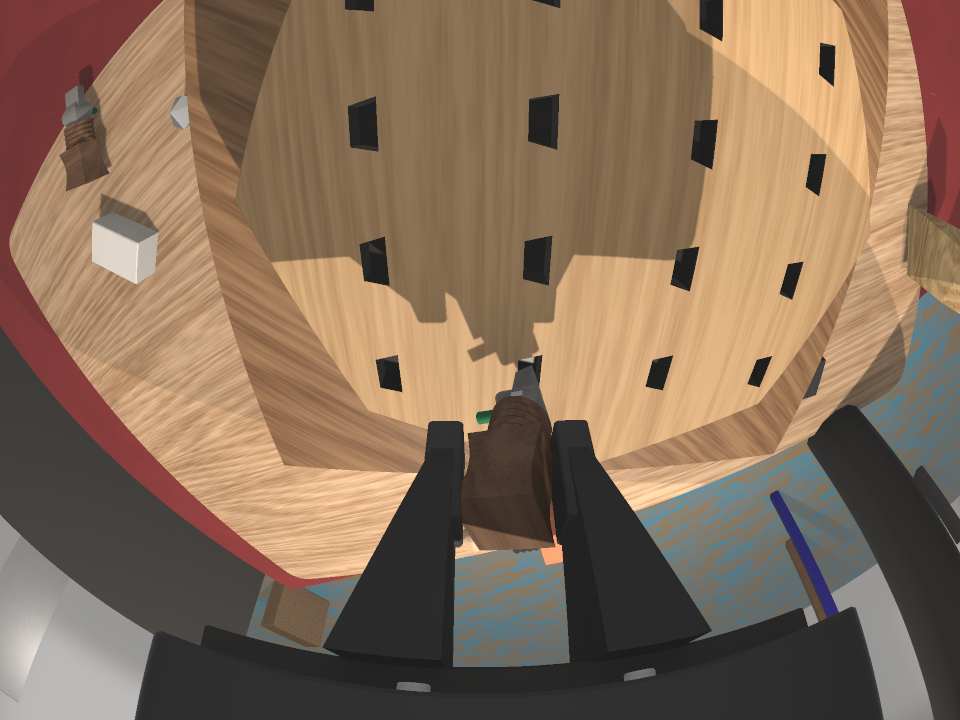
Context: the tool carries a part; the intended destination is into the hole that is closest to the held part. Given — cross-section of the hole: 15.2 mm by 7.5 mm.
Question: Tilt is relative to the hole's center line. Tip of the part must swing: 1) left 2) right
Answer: 1

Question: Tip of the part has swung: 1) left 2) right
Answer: 2

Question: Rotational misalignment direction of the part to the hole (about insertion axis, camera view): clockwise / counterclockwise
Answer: counterclockwise

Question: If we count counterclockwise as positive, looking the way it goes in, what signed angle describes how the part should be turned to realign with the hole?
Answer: -20°

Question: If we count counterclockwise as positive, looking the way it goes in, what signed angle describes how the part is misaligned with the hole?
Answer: 20°
